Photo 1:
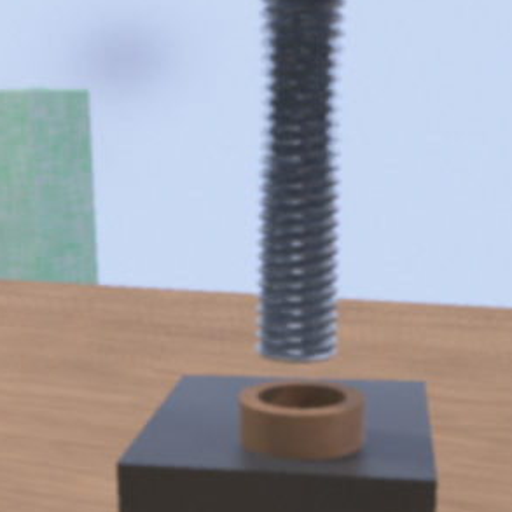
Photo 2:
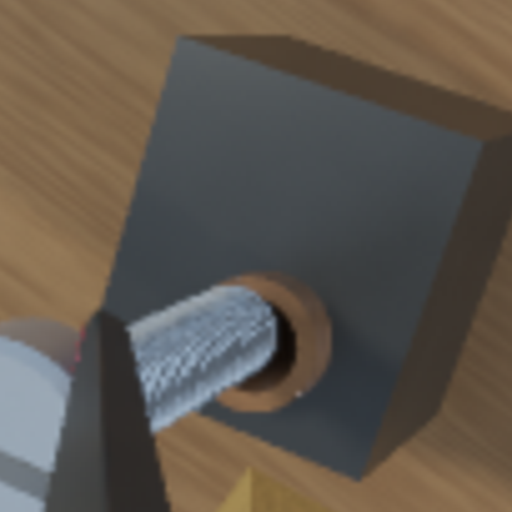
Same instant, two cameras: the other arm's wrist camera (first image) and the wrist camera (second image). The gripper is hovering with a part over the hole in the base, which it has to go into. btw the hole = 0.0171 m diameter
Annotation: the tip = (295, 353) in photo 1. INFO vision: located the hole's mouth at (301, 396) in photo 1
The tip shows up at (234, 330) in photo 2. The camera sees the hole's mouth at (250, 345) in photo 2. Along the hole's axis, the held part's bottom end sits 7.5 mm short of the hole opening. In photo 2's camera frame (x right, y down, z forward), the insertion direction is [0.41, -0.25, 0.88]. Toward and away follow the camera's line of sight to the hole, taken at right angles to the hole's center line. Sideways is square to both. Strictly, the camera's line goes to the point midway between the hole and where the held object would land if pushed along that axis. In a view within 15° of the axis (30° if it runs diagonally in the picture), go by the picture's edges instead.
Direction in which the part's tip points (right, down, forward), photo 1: [0.03, 0.96, 0.27]
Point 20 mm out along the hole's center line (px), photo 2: (209, 366)
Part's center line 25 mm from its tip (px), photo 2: (180, 358)
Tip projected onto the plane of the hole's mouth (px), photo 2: (249, 323)
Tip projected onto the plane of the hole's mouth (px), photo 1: (295, 390)
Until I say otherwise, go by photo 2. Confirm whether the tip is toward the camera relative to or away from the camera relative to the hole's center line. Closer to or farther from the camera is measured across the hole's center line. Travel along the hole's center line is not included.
Toward
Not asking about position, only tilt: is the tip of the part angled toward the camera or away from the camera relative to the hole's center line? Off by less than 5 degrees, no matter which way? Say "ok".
ok
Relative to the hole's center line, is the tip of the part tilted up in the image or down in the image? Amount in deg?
1 degree up
